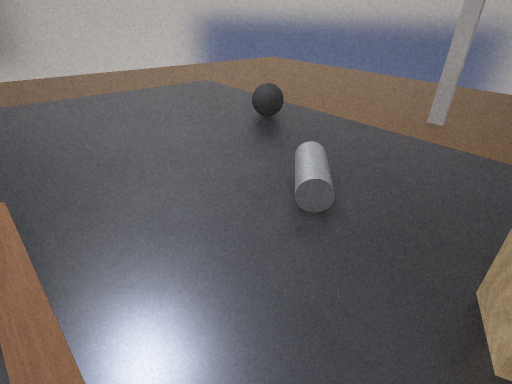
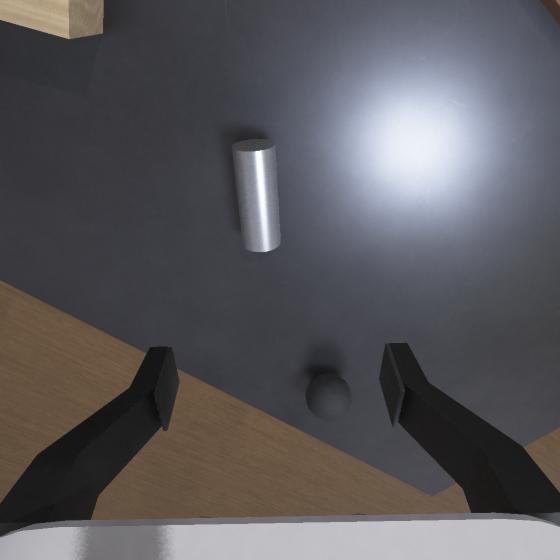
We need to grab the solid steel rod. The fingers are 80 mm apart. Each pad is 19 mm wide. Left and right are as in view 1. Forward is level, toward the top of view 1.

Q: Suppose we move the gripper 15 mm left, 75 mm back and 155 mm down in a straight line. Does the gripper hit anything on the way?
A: No.
